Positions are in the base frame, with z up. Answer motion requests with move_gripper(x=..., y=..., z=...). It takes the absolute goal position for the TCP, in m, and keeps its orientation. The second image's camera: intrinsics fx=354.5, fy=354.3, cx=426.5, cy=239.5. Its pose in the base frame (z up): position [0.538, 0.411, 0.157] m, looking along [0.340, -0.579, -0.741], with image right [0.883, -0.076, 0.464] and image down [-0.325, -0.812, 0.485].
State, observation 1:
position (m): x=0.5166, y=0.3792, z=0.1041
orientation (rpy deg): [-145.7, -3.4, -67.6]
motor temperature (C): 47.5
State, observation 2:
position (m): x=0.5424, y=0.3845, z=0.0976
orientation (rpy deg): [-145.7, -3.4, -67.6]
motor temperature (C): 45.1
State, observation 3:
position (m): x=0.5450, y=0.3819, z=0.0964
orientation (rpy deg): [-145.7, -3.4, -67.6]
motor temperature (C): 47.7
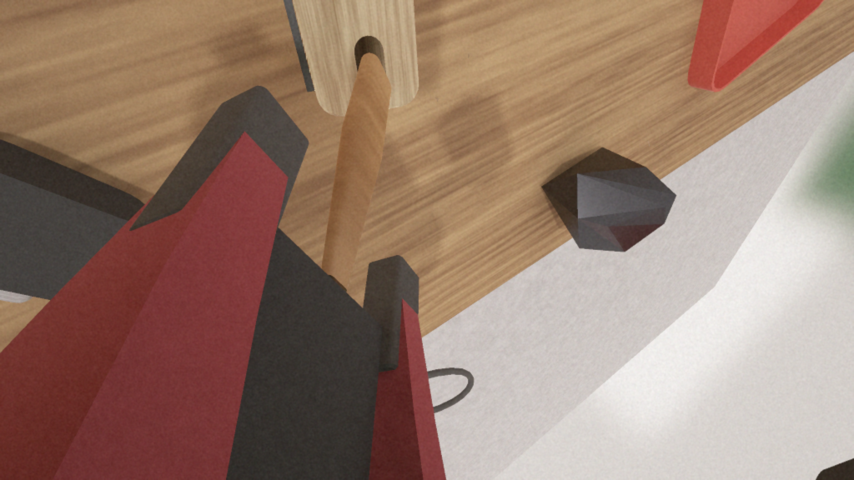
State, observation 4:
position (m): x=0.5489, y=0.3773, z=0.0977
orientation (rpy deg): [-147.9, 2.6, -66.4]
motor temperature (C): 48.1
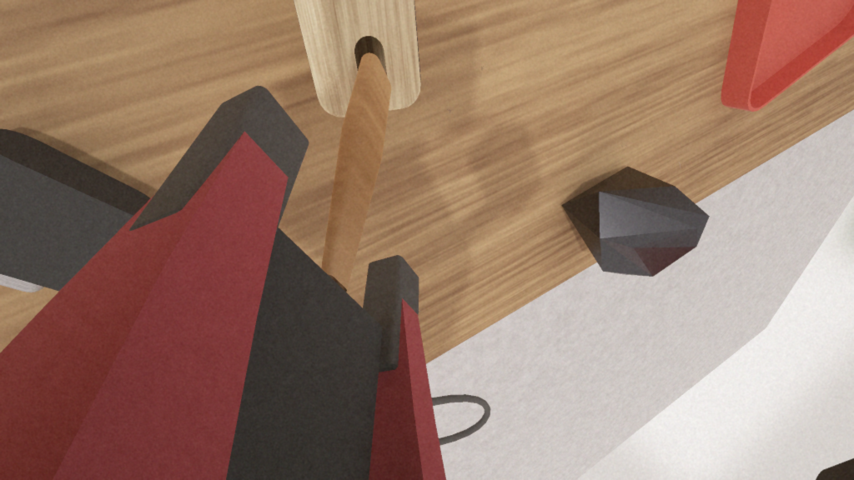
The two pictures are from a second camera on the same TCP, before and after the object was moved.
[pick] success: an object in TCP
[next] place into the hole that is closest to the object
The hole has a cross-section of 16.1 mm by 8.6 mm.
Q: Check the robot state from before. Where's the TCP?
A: x=0.5489, y=0.3773, z=0.0977
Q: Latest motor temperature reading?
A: 48.1 C
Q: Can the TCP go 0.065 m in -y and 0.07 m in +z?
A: move_gripper(x=0.5489, y=0.3123, z=0.1677)
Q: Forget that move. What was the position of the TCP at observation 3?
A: x=0.5450, y=0.3819, z=0.0964
